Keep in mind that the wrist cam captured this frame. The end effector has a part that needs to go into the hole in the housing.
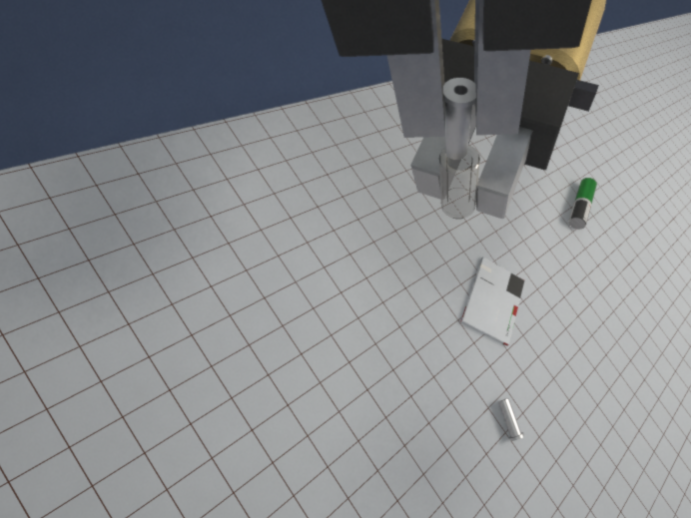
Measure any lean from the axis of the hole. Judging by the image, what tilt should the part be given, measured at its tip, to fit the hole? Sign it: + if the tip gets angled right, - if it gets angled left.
2°

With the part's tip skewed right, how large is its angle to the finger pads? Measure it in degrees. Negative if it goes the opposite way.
-5

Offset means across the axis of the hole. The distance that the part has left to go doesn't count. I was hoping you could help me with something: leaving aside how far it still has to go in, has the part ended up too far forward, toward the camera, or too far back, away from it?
back

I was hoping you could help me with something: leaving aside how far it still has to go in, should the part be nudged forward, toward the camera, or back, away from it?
forward
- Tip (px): (456, 151)
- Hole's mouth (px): (459, 157)
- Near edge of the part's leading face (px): (456, 159)
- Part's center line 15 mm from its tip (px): (458, 121)
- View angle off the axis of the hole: 41 degrees
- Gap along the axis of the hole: 2 mm
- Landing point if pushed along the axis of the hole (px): (456, 154)
